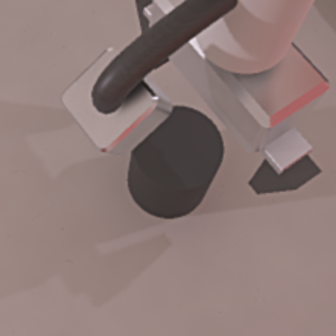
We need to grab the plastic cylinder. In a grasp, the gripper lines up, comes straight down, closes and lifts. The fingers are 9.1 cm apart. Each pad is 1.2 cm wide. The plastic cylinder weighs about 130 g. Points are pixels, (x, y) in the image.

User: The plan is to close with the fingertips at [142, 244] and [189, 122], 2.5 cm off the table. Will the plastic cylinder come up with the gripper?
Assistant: Yes
